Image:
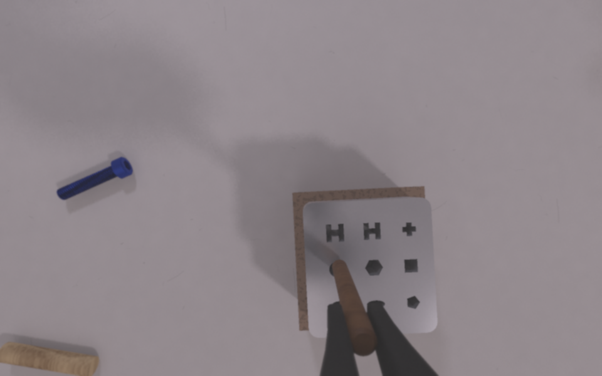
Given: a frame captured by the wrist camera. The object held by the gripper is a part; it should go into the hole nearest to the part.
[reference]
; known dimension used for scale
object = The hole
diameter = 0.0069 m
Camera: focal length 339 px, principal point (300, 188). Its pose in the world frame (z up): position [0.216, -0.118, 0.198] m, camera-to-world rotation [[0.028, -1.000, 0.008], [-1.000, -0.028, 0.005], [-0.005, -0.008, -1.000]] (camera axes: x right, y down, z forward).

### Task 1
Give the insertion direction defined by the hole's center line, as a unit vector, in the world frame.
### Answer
[0.00, 0.00, -1.00]
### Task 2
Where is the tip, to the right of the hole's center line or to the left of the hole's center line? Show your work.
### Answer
Tip at (339, 266), hole at (336, 269)
Gap along the axis ≈ 3.0 mm
Pushed straight in, it lands at (338, 265)
Its miss has a component of 1.7 px to the right
Scale that way ≈ 2.28 px/mm
Offset = 1.7 / 2.28 = 0.7 mm
So: right
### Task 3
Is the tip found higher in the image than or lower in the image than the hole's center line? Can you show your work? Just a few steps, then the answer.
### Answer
Tip at (339, 266), hole at (336, 269)
Gap along the axis ≈ 3.0 mm
Pushed straight in, it lands at (338, 265)
Its miss has a component of 4.5 px toward the top of the picture
Scale that way ≈ 2.28 px/mm
Offset = 4.5 / 2.28 = 2.0 mm
So: higher
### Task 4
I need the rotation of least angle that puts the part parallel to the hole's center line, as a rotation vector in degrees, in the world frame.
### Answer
[2, 1, 0]
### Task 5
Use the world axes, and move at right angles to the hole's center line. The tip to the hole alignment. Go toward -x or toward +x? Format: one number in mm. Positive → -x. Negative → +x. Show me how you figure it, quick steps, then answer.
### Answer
Move to the right ≈ -0.8 mm, along [0.03, -1.00, 0.00]
Move toward the bottom of the picture ≈ 2.0 mm, along [-1.00, -0.03, 0.00]
x: -0.8 × 0.03 + 2.0 × -1.0 = -2.0 mm
So: 2.0
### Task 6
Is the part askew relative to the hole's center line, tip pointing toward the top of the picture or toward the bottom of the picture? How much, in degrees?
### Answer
up, 1°
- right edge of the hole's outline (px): (344, 269)
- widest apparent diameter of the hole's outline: 16 px
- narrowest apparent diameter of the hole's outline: 15 px
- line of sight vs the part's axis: 14°
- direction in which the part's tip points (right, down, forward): [0.04, -0.01, 1.00]
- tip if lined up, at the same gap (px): (337, 271)
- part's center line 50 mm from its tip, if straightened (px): (358, 306)
